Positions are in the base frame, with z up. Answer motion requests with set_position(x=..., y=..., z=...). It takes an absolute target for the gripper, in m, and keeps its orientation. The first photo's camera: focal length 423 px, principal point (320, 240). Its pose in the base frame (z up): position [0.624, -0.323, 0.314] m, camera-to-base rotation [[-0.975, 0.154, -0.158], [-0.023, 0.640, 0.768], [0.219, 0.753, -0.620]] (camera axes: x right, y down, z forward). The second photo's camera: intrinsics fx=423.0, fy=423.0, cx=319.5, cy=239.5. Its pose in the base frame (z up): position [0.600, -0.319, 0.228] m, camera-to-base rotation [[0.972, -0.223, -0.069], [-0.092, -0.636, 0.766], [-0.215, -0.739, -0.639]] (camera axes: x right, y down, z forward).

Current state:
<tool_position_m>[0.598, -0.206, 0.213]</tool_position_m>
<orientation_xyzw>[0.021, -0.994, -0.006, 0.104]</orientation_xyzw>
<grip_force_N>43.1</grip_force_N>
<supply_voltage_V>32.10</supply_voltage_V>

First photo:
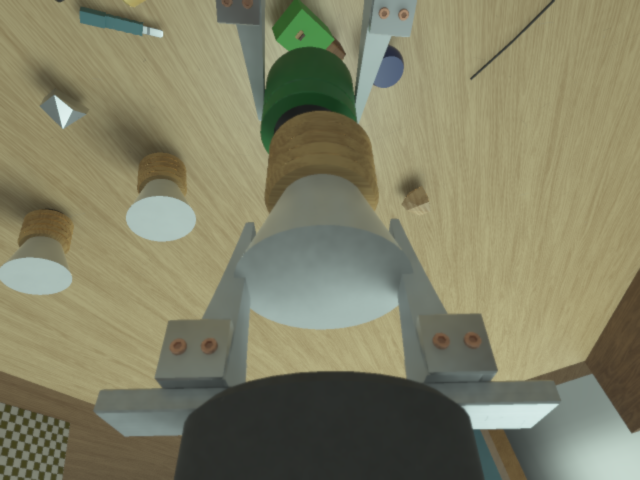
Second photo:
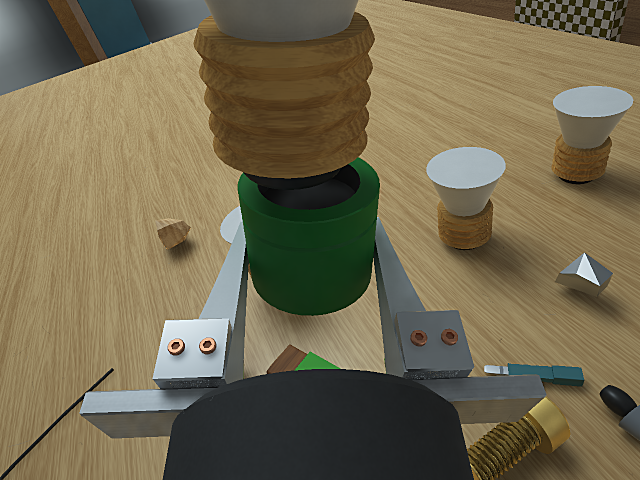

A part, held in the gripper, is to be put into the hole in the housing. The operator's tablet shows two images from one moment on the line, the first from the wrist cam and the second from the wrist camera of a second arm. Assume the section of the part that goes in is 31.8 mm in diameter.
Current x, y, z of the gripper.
[0.598, -0.206, 0.213]
